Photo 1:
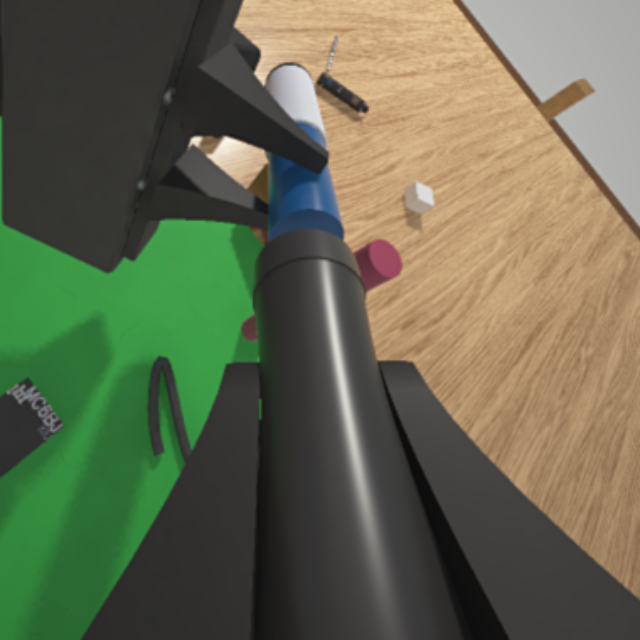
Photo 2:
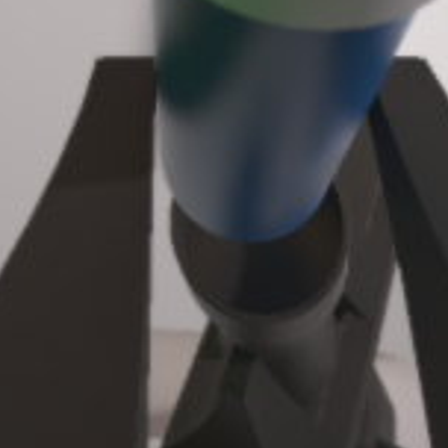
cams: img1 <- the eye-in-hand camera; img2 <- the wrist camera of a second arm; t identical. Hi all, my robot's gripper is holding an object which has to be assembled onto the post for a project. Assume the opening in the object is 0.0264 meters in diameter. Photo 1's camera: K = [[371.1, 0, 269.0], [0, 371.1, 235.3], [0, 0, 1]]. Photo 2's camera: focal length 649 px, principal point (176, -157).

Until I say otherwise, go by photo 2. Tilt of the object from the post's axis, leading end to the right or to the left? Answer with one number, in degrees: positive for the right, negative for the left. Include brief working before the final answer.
Leading end at (257, 214)
50 mm back along its center line: (272, 303)
If it were straight, that would be at (236, 284)
The difference has a component of 39.8 px to the right
At about 4.97 px/mm, that's 39.8 / 4.97 = 8.0 mm
Its rear end leans asin(8.0 / 50) = 9° that way, so its leading end points to the left
=> -9
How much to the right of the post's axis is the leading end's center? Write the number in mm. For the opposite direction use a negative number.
4.3
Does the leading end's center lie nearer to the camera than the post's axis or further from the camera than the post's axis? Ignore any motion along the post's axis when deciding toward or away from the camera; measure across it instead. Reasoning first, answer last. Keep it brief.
Photo 2: leading end at (257, 214), post at (244, 144)
Photo 1: leading end at (304, 271), post at (306, 238)
Let g be the gap along the axis, d the offset away from photo 2's camera, and s the offset to the right in photo 2
s ≈ 4.3 mm
In photo 2 it looks 9.3 mm out along the axis: 0.35 g - 0.94 d + 0.06 s = 9.3
In photo 1 it looks 9.0 mm out along the axis: 0.69 g + 0.2 d - 0.7 s = 9.0
Solving: g = 18.2 mm, d = -2.8 mm
=> Nearer
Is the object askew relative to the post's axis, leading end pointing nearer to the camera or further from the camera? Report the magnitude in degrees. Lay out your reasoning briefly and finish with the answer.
Leading end at (257, 214)
50 mm back along its center line: (272, 303)
If it were straight, that would be at (236, 284)
The difference has a component of 5.5 px nearer to the camera
At about 5.5 px/mm, that's 5.5 / 5.5 = 1.0 mm
Its rear end leans asin(1.0 / 50) = 1° that way, so its leading end points further from the camera
=> Further, 1°
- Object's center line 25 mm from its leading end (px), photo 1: (314, 342)
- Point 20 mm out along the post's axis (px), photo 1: (312, 286)
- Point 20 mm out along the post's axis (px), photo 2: (235, 190)
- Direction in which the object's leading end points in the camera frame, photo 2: [-0.14, -0.74, -0.65]
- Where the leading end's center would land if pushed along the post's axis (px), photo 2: (269, 175)
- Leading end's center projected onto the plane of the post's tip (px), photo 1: (300, 228)
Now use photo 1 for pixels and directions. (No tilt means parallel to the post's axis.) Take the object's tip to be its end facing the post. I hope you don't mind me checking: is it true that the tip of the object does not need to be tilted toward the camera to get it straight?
No
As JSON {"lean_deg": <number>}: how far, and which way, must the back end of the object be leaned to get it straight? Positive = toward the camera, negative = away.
{"lean_deg": -9}
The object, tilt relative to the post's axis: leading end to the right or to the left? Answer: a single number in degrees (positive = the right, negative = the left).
-1
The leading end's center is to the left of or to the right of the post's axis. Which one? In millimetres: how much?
Left, 1.6 mm
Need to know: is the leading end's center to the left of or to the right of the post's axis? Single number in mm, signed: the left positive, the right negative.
1.6
